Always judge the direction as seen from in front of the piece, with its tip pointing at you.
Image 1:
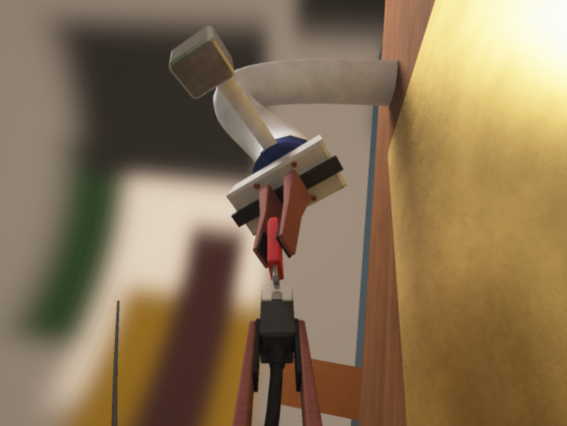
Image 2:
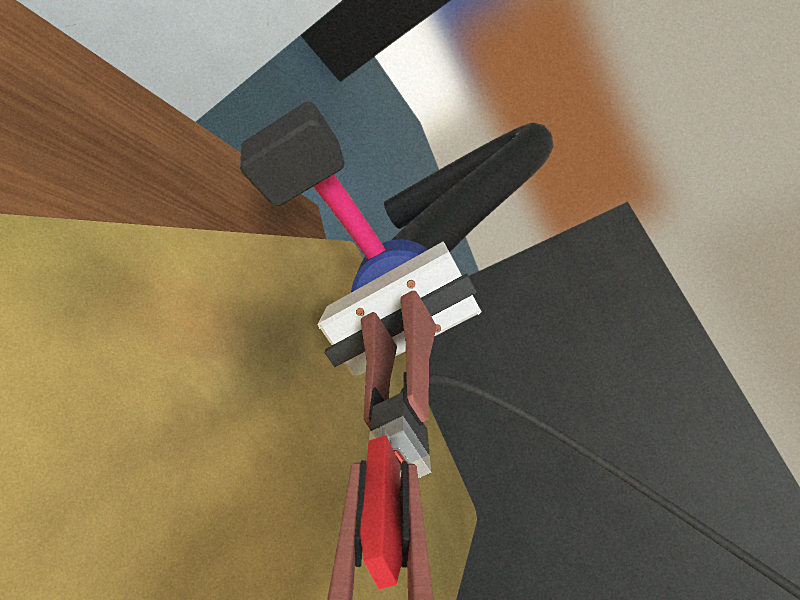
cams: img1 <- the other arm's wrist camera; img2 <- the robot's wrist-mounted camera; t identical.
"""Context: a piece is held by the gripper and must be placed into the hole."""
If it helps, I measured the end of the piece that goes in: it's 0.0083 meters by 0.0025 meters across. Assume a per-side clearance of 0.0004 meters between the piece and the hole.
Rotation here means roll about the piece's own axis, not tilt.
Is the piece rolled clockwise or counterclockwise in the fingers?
clockwise
